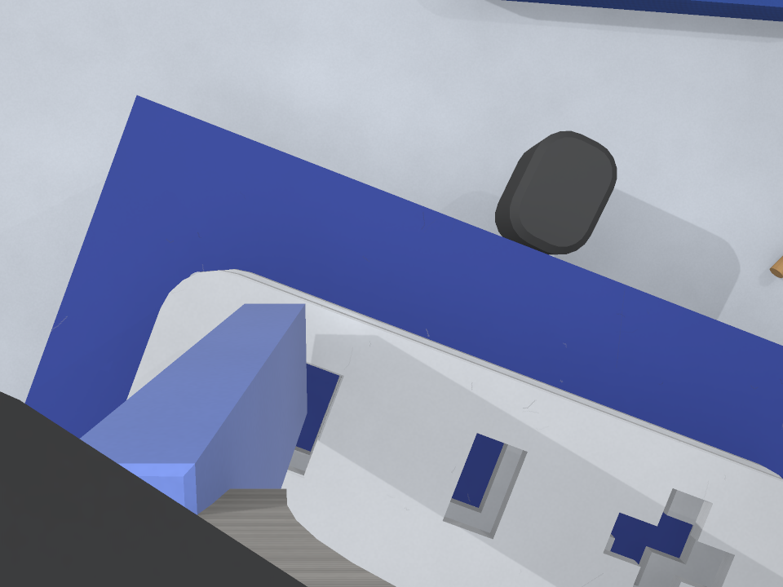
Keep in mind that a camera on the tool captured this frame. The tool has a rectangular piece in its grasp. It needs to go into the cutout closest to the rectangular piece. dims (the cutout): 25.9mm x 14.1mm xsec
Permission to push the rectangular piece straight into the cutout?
Not yet. Swing the rectangular piece's rear end 6° toward the top of the picture, pivoting on its tip. Turn it 21° clockwise, as seen from its rear end. Shift the rectangular piece 3.2 mm right and 15.5 mm toward the bottom of the picture. Then slide it straight in.
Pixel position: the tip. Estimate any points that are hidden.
(277,358)
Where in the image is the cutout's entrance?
(295,416)
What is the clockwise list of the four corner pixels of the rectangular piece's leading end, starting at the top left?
(249,306), (302,306), (303,408), (252,407)
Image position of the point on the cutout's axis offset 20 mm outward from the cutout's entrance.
(285,439)
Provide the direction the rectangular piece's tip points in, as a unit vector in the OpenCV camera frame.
[0.00, -0.16, 0.99]
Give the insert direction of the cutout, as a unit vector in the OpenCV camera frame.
[-0.03, -0.05, 1.00]
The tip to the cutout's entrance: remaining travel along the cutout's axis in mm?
Hard to tell from nearly end-on: roughly 0 to 11 mm. A side view would settle it.
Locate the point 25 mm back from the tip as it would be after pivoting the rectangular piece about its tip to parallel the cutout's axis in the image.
(259,377)
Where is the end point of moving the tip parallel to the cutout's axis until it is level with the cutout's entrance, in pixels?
(281,352)
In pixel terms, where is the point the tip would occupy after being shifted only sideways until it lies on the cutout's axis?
(291,425)
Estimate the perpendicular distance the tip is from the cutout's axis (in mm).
15.8
